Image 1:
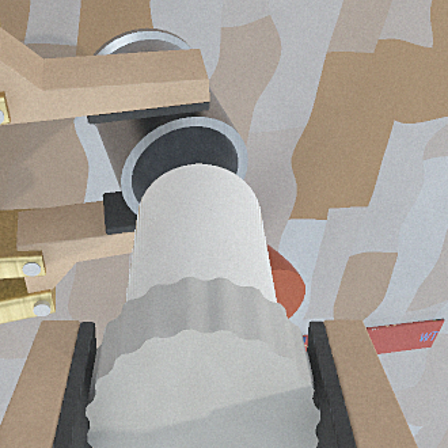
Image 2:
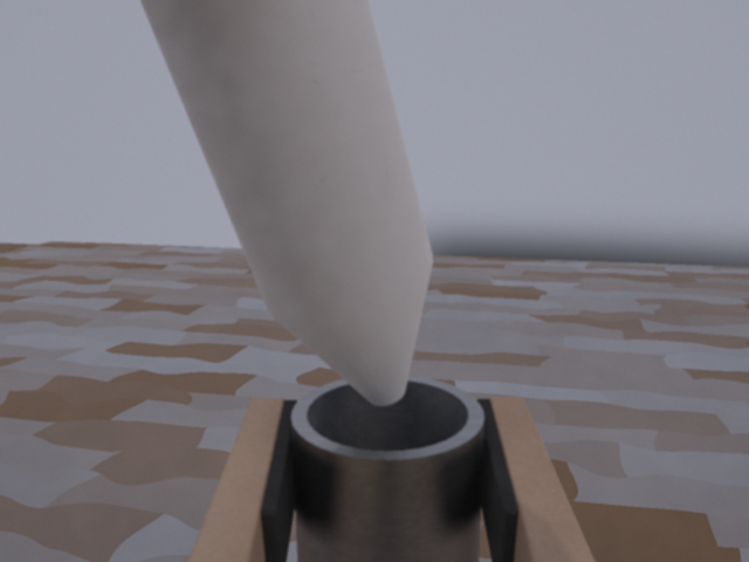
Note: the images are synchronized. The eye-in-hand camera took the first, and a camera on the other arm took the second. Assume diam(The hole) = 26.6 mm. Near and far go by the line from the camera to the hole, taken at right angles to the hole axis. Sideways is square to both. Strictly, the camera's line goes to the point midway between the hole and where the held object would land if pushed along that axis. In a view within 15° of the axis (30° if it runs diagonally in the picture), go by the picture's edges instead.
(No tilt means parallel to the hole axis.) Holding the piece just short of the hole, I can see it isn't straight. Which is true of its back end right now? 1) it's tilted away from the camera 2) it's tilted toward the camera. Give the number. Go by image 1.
2
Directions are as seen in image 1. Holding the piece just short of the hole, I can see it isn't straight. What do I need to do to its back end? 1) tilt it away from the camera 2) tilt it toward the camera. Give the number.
1
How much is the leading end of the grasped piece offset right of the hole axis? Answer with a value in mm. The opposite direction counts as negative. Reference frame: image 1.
+2
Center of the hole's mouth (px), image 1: (185, 173)
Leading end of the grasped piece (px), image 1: (198, 176)
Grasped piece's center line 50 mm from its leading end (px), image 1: (200, 288)
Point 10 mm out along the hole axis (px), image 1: (198, 198)
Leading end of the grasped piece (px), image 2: (386, 392)
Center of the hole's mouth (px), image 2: (387, 411)
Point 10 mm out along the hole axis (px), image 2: (387, 354)
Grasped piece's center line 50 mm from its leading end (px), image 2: (292, 107)
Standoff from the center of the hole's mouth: 2 mm
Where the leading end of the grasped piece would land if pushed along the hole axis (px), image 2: (386, 404)
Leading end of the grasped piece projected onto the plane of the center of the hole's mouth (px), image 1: (195, 170)
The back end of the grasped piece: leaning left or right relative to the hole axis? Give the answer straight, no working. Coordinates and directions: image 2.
Left
